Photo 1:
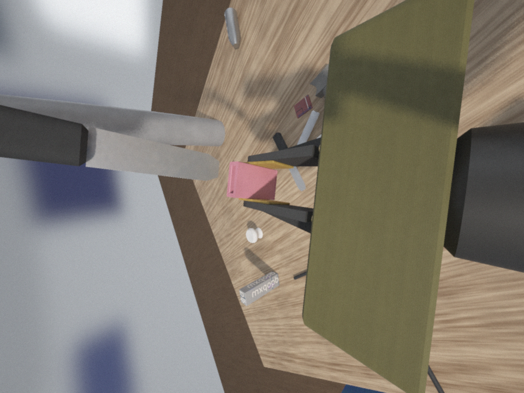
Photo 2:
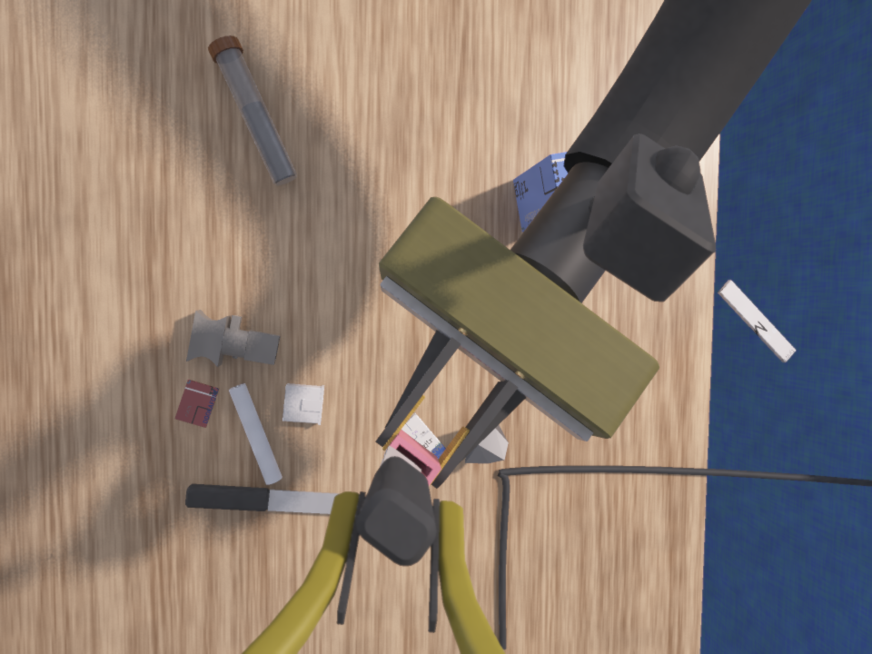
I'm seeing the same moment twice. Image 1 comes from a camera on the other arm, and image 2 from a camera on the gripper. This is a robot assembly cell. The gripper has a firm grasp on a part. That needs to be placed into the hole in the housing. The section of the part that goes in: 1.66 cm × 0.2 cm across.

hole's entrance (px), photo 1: (232, 179)
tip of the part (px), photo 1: (218, 169)
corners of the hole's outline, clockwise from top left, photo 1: (231, 166), (235, 165), (232, 193), (229, 192)
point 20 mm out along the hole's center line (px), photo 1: (205, 175)
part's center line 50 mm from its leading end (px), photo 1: (124, 153)
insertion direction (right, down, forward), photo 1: [0.72, 0.05, 0.69]
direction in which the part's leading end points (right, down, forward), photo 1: [0.72, 0.05, 0.69]
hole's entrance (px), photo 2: (413, 461)
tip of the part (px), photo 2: (403, 457)
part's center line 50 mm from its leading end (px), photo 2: (401, 475)
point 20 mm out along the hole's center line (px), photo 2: (413, 467)
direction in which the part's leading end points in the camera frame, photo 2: [-0.04, 0.10, 0.99]
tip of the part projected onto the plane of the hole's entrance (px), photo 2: (404, 453)
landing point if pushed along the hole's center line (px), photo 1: (233, 172)

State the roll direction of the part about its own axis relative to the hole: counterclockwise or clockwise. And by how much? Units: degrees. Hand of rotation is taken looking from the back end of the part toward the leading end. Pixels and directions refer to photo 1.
0°

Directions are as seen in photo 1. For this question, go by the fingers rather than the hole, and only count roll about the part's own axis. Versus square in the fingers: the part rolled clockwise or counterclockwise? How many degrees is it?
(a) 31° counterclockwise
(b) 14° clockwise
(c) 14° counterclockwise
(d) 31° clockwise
d

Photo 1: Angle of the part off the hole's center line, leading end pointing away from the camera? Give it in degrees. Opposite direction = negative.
0

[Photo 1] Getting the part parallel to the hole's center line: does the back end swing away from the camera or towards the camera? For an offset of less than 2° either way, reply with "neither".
neither

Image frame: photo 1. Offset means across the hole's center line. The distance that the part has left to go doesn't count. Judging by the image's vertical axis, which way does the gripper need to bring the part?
Down

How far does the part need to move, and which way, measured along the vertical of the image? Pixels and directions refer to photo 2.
3.2 mm toward the bottom

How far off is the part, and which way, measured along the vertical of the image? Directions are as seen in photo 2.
3.2 mm toward the top
